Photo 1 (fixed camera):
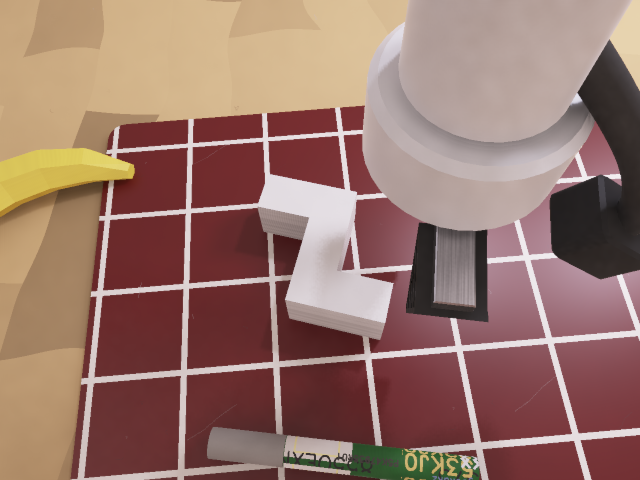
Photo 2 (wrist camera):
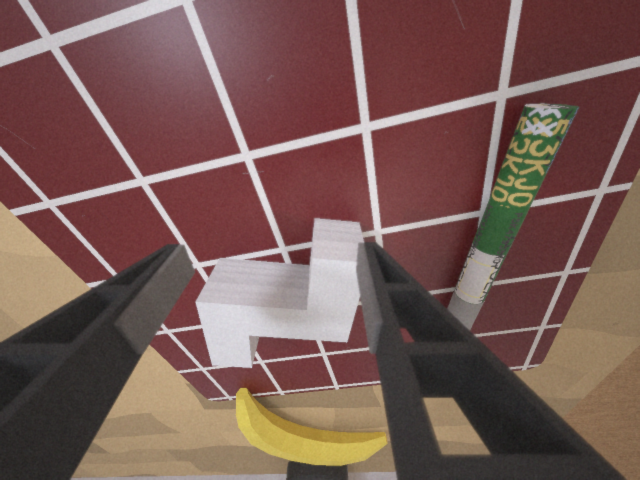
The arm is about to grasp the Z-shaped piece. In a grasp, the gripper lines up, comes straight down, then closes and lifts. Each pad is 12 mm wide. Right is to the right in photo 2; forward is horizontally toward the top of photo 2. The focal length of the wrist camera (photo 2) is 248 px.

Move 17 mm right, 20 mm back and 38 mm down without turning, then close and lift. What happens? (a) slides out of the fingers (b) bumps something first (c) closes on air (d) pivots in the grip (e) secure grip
e

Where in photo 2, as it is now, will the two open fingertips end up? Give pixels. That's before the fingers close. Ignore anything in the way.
(268, 244) and (378, 242)

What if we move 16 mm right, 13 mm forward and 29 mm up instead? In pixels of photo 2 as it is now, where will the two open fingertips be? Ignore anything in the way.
(188, 296) and (453, 294)

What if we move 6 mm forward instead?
(185, 243) and (358, 241)

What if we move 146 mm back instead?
(254, 429) and (338, 429)

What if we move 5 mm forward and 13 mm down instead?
(203, 227) and (354, 225)

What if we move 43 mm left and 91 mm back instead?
(161, 388) and (263, 388)

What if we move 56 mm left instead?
(25, 257) and (188, 255)
